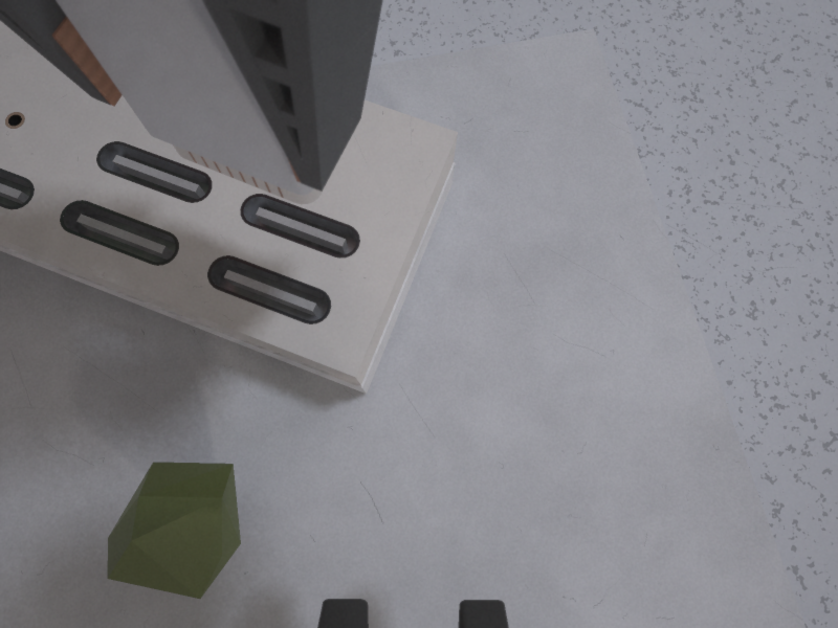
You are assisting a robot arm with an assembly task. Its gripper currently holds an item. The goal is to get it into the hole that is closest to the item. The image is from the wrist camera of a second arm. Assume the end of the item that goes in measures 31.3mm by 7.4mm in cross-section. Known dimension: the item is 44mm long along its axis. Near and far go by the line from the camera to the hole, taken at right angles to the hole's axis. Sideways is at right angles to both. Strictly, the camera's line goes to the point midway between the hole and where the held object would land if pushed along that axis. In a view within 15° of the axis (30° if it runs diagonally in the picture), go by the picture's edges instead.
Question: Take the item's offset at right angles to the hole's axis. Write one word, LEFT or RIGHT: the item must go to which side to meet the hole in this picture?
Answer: RIGHT

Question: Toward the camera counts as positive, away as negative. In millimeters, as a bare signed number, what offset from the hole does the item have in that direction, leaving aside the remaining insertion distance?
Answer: 3.1

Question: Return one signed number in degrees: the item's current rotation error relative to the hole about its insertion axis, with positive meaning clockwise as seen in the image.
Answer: 2

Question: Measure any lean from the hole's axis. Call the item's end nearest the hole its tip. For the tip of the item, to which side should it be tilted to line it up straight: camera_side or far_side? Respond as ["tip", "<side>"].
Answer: ["tip", "far_side"]

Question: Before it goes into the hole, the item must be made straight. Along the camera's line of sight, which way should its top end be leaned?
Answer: Toward the camera

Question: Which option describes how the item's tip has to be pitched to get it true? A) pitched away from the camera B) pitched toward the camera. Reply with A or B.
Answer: A

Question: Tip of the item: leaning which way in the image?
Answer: Left

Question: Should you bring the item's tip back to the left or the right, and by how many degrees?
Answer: The right, 2°

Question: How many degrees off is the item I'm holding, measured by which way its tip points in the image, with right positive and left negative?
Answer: -2°
